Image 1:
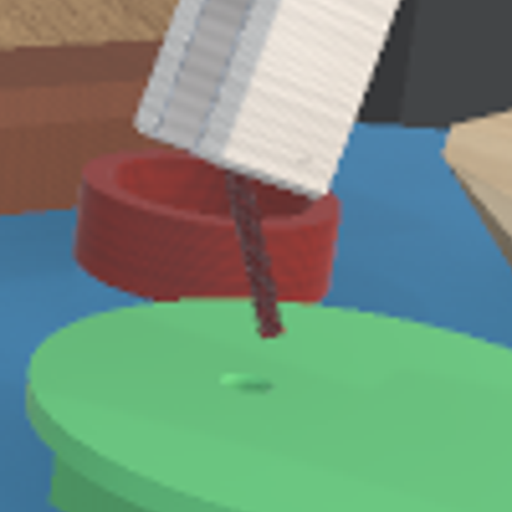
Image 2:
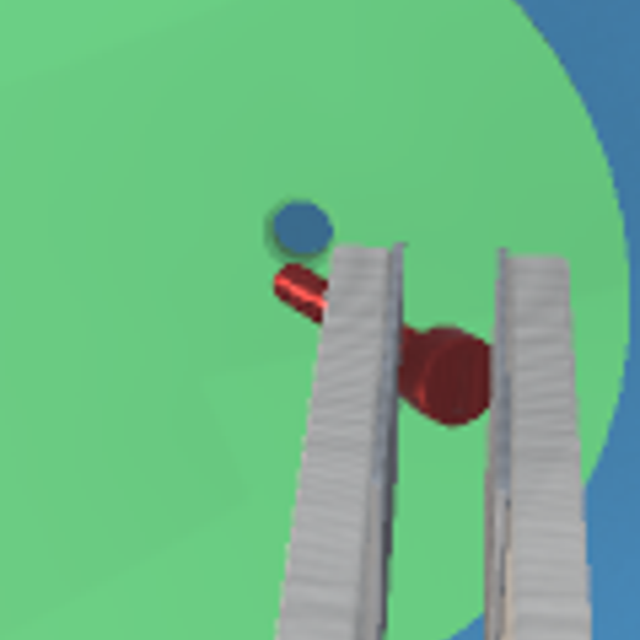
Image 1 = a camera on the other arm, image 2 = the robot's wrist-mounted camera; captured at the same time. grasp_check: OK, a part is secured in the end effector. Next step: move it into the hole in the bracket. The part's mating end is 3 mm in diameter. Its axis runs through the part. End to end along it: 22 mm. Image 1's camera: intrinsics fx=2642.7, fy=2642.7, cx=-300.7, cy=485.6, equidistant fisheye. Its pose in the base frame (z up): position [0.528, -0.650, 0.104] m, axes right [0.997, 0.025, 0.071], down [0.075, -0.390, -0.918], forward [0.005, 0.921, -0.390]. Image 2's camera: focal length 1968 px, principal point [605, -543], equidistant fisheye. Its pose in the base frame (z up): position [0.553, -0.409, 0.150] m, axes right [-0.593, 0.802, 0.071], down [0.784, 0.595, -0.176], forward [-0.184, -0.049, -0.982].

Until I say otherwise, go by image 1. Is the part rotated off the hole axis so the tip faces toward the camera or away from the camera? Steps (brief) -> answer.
If it were straight, the part would be seen about 72° from end-on
It's seen about 95° from end-on
Its tail end leans 95 - 72 = 23° away from the camera, so its tip points toward the camera
Answer: Toward
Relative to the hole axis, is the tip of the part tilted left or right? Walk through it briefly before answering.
Tip at [272, 336]
10 mm back along its center line: [252, 241]
If it were straight, that would be at [286, 243]
The difference has a component of 34.5 px left
At about 9.8 px/mm, that's 34.5 / 9.8 = 3.5 mm
Its tail end leans asin(3.5 / 10) = 20° that way, so its tip points right
Answer: Right
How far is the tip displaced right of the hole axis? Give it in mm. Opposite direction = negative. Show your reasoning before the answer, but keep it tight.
Tip at [272, 336], hole at [246, 382]
Gap along the axis ≈ 4.8 mm
Pushed straight in, it lands at [265, 380]
Its miss has a component of 18.2 px right
Scale that way ≈ 9.72 px/mm
Offset = 18.2 / 9.72 = 1.9 mm
Answer: 1.9
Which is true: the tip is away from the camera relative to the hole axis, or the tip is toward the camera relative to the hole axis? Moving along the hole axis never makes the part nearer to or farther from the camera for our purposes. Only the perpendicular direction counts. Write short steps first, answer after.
Image 1: tip at [272, 336], hole at [246, 382]
Image 2: tip at [291, 282], hole at [301, 232]
Let g be the gap along the axis, d the offset away from image 1's camera, and s the offset to the right in image 1
s ≈ 1.9 mm
In image 1 it looks 5.1 mm out along the axis: 0.94 g + 0.33 d = 5.1
In image 2 it looks 0.6 mm across the axis (right is positive): 0.88 d - 0.48 s = 0.6
Solving: g = 4.8 mm, d = 1.7 mm
Answer: Away
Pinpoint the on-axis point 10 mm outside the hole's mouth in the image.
[260, 290]
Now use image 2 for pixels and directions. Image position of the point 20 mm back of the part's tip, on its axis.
[441, 371]
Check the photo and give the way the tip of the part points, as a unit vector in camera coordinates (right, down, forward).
[-0.57, 0.09, 0.82]
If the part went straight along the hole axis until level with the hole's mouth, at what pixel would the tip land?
[297, 266]
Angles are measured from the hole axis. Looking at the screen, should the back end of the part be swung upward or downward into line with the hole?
upward
